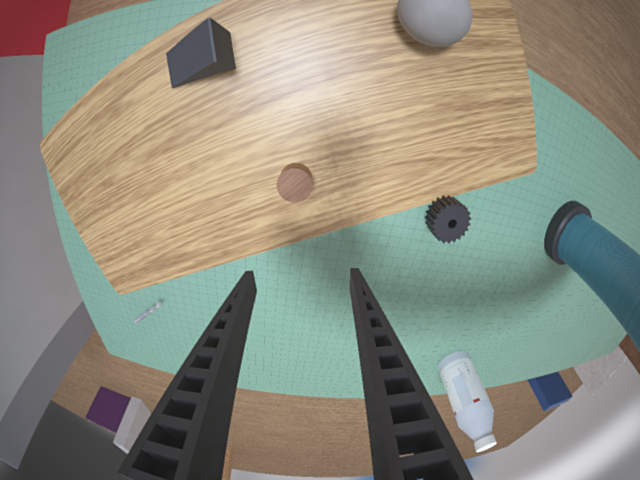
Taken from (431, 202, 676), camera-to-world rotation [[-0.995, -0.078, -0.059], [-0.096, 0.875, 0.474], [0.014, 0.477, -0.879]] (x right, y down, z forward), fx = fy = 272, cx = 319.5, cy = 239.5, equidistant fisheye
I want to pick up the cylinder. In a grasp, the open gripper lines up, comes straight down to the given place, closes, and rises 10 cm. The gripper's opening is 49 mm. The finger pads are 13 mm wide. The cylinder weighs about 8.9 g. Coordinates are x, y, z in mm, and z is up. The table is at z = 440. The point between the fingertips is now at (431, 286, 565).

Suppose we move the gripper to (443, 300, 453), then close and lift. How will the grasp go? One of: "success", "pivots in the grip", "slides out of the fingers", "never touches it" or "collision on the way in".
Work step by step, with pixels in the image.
Open fingertips: (265, 216) and (319, 214)
Their height above the table: 13 mm
Way in: clear.
Between the pads: nothing. They close 9 mm to the side of it.
Answer: never touches it

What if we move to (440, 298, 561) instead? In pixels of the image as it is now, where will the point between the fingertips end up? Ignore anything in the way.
(283, 292)

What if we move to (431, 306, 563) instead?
(300, 306)
